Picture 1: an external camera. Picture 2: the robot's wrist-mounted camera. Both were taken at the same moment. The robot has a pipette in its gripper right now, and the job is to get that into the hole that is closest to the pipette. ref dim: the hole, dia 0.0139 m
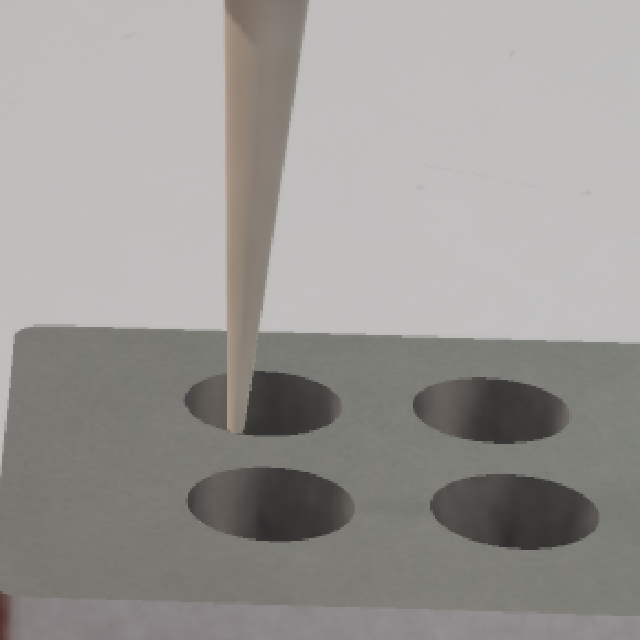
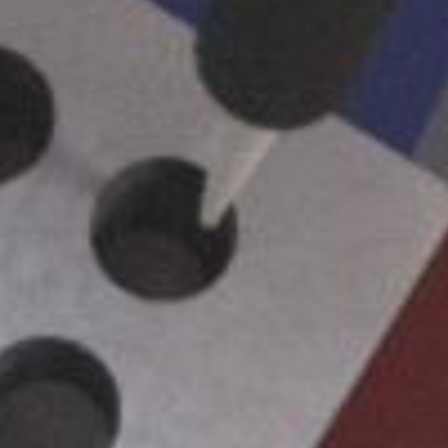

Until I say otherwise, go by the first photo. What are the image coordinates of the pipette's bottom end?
(235,428)

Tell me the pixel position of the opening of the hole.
(270,503)

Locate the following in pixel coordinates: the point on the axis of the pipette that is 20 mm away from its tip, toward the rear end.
(251,209)

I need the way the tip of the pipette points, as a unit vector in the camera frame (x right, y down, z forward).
[-0.04, 0.88, 0.47]

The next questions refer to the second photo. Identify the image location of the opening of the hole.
(163,229)

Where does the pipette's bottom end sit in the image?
(208,218)

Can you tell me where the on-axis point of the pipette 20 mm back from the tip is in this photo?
(237,147)

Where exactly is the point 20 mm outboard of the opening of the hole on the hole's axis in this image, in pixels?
(176,186)

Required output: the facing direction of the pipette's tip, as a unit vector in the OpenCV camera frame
[-0.05, 0.45, 0.89]

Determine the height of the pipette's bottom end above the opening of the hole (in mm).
7

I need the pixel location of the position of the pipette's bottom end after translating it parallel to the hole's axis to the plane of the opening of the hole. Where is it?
(202,233)

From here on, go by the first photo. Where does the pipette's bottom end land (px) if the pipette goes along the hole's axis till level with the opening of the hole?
(232,510)

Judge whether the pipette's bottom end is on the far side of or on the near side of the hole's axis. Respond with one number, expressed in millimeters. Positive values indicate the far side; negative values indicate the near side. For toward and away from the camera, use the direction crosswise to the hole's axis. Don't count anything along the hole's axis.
-2

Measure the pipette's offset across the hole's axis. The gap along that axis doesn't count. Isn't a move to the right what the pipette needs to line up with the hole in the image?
Yes

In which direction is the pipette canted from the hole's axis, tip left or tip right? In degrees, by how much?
1 degree left

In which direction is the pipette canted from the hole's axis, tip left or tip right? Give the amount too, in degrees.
1 degree left

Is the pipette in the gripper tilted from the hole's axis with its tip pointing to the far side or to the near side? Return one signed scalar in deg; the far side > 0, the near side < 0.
7
